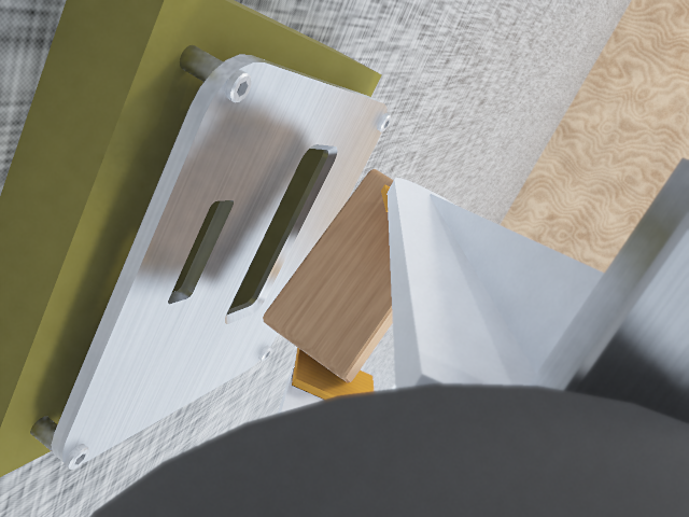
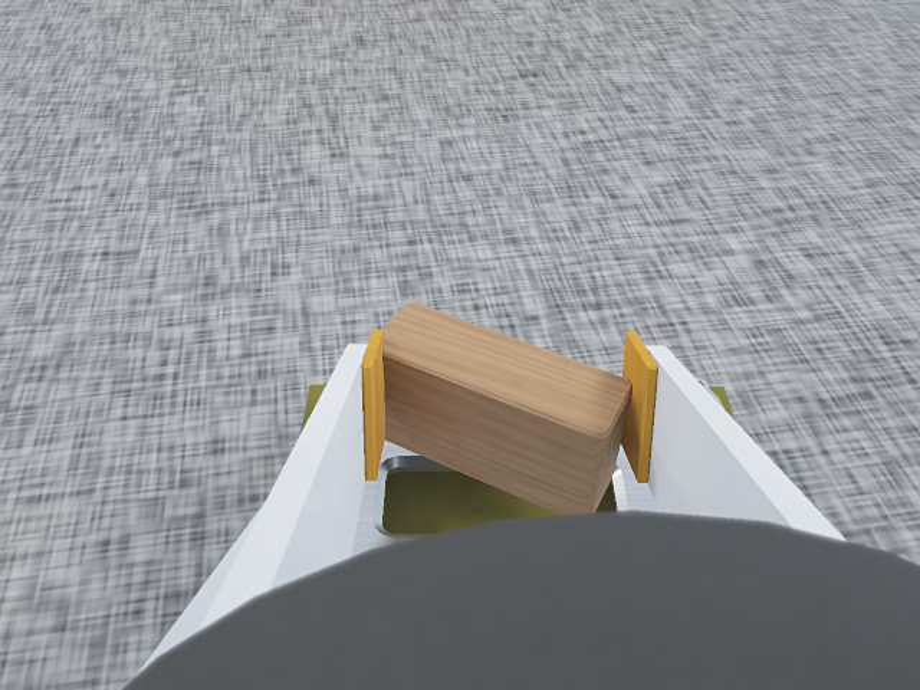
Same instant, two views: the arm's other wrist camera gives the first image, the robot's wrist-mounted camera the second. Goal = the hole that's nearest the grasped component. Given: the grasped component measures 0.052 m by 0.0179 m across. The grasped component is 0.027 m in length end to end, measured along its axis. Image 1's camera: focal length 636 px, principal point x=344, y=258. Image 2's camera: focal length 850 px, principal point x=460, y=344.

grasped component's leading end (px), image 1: x=322, y=249
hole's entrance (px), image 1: x=281, y=236
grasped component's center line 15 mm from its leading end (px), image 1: x=365, y=278
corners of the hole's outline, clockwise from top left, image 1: x=308, y=150, x=336, y=153, x=259, y=307, x=226, y=320
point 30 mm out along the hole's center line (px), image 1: x=369, y=292
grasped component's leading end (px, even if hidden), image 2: x=491, y=452
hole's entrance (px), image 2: x=500, y=495
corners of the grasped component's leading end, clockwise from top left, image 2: x=411, y=389, x=613, y=469, x=585, y=524, x=374, y=434
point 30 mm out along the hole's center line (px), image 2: x=506, y=404
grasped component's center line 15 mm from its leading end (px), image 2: x=495, y=404
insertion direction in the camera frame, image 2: [-0.01, 0.74, 0.68]
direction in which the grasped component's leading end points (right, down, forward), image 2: [-0.03, 0.74, 0.67]
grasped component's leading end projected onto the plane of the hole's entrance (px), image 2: x=490, y=484
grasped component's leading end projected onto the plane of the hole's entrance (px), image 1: x=289, y=228
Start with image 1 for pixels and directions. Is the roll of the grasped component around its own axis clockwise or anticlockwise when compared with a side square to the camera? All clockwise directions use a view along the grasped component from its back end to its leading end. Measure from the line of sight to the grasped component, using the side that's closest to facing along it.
clockwise
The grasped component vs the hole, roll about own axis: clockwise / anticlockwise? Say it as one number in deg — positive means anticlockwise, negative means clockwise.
-27
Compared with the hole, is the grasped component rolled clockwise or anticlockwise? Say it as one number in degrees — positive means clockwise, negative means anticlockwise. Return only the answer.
+27
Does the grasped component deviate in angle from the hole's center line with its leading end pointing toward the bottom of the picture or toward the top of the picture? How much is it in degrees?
1 degree up
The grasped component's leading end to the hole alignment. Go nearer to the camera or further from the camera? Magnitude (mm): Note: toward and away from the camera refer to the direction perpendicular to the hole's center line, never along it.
2.2 mm nearer
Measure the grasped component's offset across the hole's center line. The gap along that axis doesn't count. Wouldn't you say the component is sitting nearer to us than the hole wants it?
No
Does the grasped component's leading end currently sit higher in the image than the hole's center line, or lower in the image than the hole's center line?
higher
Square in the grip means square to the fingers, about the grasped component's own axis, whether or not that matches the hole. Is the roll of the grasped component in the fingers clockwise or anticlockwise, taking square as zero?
clockwise
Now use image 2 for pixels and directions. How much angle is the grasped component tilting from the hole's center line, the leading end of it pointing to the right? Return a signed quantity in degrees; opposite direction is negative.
-1
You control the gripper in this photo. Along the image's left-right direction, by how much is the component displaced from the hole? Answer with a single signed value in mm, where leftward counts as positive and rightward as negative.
+2.4 mm
